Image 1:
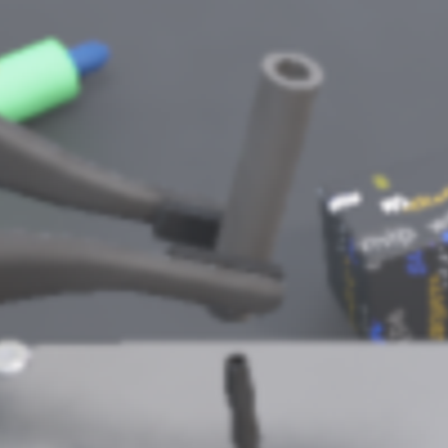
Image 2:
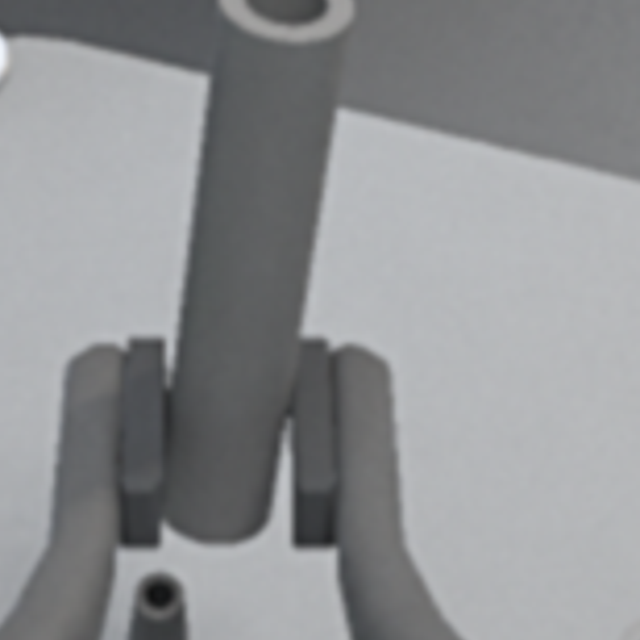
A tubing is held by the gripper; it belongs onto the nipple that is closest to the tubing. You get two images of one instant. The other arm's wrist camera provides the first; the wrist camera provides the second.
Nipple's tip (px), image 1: [235, 360]
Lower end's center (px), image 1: [229, 306]
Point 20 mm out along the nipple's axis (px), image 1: [218, 237]
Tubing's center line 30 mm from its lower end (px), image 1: [281, 113]
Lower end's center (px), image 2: [213, 507]
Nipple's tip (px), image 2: [159, 595]
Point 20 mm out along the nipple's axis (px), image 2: [164, 435]
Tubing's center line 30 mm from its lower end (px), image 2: [272, 97]
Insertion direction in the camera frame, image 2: [-0.06, 0.59, 0.81]
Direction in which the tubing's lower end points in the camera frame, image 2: [-0.12, 0.80, 0.59]
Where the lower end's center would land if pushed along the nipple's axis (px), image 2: [208, 594]
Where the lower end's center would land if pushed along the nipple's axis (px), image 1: [239, 375]
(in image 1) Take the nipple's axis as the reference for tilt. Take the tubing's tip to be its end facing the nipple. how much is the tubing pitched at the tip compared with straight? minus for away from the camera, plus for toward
-4°
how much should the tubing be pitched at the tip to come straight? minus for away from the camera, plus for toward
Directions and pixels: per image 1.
+4°
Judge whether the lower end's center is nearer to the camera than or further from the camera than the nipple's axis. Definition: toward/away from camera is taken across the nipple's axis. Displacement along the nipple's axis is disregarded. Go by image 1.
Nearer
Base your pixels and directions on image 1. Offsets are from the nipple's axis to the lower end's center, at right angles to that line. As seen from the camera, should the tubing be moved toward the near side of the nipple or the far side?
far
